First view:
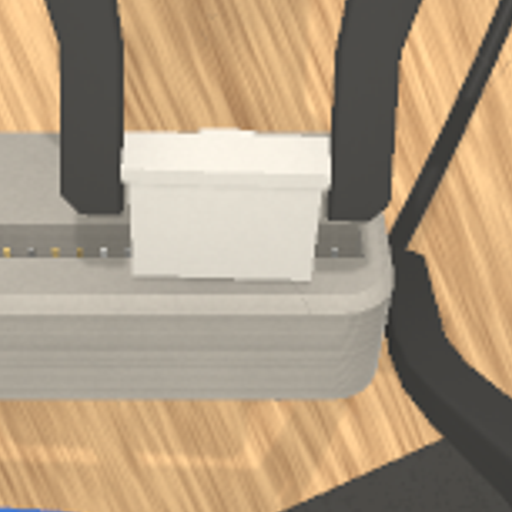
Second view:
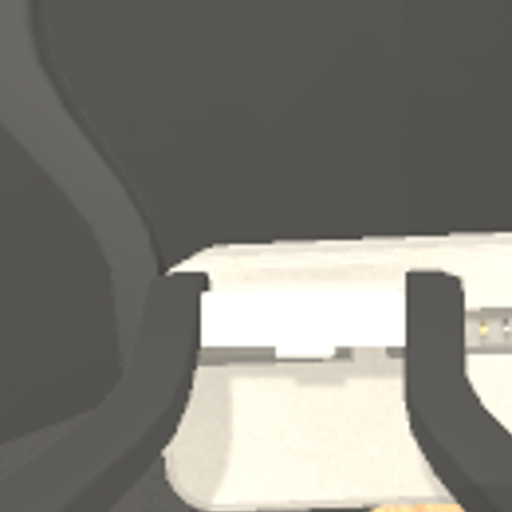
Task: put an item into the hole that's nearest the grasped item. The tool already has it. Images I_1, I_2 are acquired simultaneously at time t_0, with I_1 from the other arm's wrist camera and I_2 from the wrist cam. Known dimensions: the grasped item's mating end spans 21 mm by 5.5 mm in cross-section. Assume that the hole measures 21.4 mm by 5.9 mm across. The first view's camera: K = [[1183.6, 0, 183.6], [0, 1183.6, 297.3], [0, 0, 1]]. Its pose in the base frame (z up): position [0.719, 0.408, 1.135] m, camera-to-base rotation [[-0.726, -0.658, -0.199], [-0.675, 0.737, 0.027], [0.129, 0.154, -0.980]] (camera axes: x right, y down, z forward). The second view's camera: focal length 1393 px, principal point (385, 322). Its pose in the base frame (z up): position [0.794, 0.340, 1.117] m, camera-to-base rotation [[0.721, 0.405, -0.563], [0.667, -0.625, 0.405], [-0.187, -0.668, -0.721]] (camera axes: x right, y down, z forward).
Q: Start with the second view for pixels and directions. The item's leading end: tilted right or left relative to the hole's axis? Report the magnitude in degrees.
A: 0.2 degrees right
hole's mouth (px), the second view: (267, 340)
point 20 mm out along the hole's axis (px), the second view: (245, 369)
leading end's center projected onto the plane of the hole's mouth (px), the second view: (317, 303)
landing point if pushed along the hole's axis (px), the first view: (221, 266)
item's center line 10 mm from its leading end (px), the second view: (309, 312)
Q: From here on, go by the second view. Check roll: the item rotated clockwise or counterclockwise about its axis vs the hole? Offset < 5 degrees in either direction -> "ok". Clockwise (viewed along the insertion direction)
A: ok
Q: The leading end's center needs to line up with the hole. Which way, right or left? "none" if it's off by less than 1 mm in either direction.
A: left
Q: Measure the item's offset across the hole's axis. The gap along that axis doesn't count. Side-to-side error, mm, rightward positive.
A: 6.4 mm
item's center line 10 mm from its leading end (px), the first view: (224, 203)
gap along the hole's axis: 0.7 mm
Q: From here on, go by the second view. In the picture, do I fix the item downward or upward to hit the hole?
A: Fix it downward in the picture.
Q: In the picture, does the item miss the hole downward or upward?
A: It misses upward in the picture.
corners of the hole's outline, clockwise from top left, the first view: (187, 224), (359, 224), (364, 257), (187, 257)
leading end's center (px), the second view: (317, 304)
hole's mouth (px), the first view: (274, 240)
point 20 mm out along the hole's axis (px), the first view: (285, 112)
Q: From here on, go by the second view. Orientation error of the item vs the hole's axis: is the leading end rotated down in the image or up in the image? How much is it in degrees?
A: 1.9 degrees down
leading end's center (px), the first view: (222, 262)
